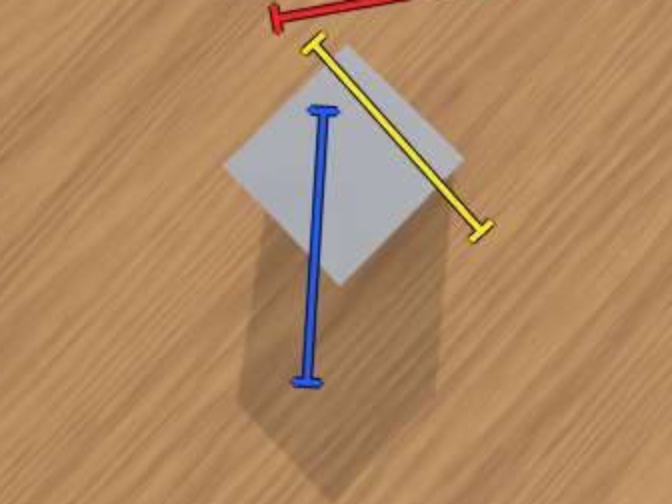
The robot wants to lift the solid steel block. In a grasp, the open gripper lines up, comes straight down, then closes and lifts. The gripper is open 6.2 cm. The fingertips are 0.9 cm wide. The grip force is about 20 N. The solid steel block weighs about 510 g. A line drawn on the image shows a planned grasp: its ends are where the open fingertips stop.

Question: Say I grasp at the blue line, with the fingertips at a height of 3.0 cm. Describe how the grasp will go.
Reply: A finger hits the solid steel block on the way in.
